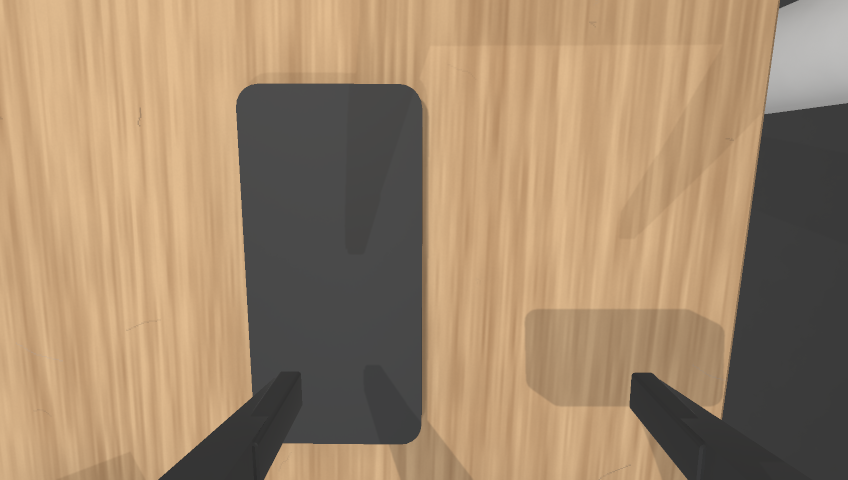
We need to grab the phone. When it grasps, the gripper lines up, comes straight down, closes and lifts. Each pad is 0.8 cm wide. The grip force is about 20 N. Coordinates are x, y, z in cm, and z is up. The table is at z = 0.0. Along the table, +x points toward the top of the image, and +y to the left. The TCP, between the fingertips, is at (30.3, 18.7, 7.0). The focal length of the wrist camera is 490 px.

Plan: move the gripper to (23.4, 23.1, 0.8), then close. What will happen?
The fingers miss it, and close on air.

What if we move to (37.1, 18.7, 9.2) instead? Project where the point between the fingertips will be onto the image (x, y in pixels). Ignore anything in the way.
(476, 139)

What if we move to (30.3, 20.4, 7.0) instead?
(404, 389)

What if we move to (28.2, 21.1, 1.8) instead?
(393, 377)
